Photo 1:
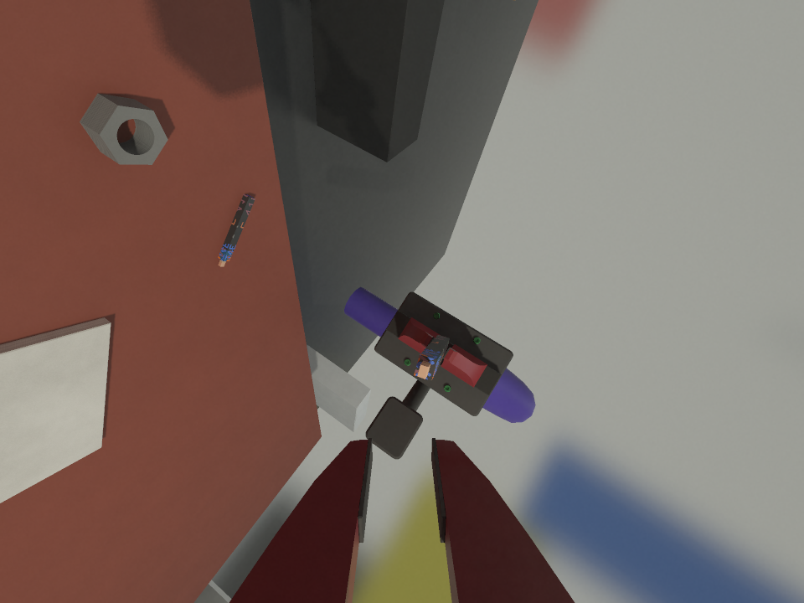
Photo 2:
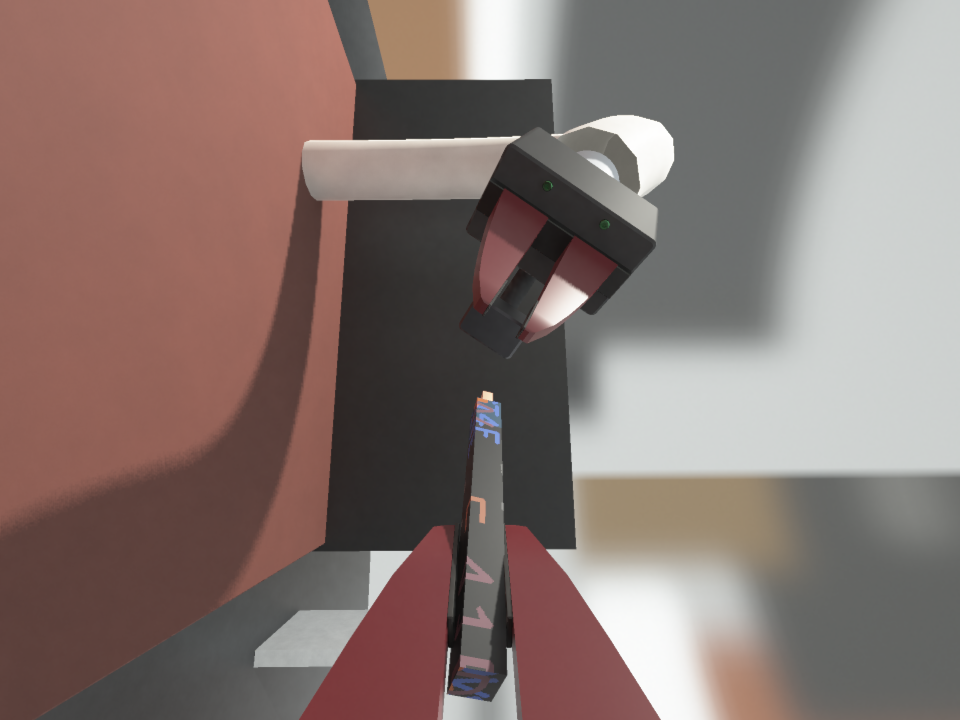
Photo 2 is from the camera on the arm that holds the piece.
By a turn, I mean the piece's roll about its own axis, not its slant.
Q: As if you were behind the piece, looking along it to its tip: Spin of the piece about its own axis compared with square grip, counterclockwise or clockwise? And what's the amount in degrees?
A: 15° clockwise
